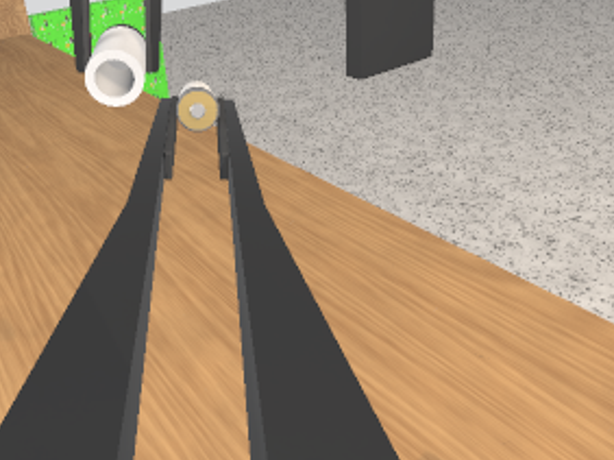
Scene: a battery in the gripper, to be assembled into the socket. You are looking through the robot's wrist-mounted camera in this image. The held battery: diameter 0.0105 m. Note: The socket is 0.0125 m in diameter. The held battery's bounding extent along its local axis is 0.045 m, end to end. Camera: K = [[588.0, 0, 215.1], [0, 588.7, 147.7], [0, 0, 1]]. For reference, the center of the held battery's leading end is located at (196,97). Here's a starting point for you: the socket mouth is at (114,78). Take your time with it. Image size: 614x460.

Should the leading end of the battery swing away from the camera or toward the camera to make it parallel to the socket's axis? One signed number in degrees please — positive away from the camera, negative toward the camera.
-16
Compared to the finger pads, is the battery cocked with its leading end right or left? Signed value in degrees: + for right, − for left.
-1
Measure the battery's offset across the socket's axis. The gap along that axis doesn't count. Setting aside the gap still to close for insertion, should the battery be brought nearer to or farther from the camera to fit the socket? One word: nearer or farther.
nearer
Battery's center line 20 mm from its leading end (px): (196,102)
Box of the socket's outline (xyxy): [94, 59, 134, 97]
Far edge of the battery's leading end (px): (194,113)
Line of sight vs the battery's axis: 4 deg
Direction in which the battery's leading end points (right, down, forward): [-0.04, -0.15, 0.99]
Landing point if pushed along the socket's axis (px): (195,94)
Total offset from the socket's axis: 26 mm
